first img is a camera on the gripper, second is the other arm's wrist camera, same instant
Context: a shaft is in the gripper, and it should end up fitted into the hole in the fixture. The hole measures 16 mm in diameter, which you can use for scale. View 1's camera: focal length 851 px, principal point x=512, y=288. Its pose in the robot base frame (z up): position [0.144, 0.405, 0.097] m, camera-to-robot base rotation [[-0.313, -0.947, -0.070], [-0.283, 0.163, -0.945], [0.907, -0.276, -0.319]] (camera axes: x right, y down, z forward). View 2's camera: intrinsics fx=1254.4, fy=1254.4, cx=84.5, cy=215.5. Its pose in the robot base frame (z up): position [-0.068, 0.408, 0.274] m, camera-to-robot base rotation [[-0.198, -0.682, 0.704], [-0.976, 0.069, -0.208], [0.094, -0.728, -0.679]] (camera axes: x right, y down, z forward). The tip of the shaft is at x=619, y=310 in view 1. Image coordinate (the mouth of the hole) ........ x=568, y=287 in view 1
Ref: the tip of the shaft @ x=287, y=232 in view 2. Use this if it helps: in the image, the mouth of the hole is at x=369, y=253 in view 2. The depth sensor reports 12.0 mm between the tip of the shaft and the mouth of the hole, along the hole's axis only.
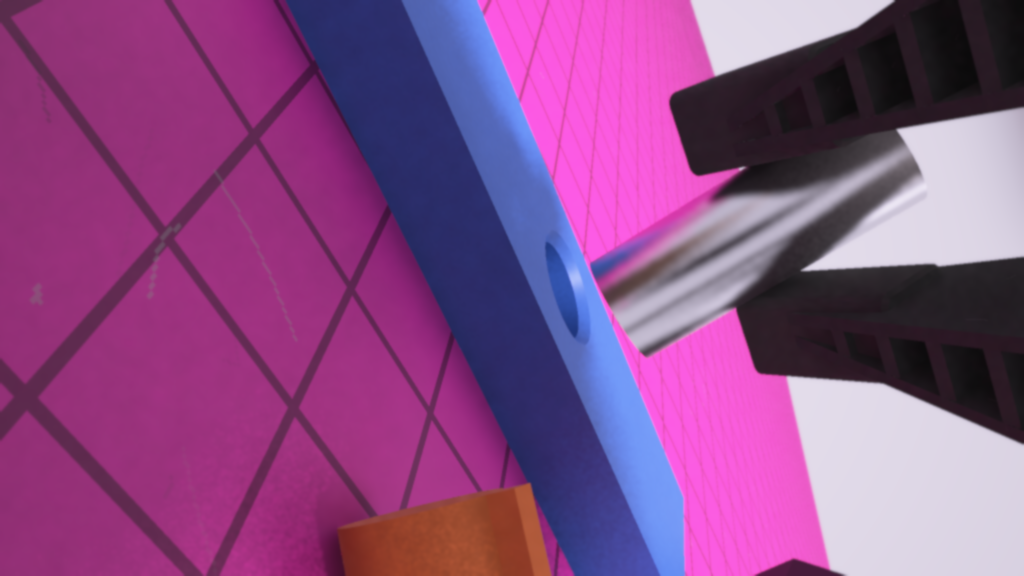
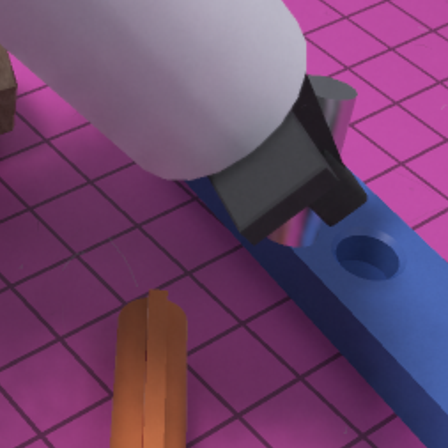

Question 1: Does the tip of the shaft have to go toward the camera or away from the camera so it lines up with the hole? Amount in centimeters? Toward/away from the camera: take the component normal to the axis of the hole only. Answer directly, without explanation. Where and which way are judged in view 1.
Away, 2.44 cm

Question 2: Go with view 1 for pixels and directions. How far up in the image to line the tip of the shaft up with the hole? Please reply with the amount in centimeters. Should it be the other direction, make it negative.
0.51

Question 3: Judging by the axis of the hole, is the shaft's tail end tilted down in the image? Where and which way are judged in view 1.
No

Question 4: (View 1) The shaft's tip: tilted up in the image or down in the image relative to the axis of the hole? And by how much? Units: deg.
Down, 15 degrees

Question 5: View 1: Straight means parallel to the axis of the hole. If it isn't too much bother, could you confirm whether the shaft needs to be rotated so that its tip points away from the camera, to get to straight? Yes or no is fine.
Yes

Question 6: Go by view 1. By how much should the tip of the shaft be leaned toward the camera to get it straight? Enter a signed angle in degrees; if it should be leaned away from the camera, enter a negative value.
-5°
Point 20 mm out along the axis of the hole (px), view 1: x=691, y=250
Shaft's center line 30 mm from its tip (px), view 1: x=835, y=181
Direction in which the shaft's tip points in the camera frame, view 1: [-0.83, 0.52, 0.21]
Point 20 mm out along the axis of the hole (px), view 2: x=389, y=193
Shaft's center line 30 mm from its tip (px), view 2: x=318, y=116
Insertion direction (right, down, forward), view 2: [-0.09, 0.73, 0.68]
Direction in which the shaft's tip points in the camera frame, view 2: [-0.16, 0.87, 0.46]
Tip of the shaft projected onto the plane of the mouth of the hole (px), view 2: x=277, y=267
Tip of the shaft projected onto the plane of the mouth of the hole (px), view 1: x=532, y=334
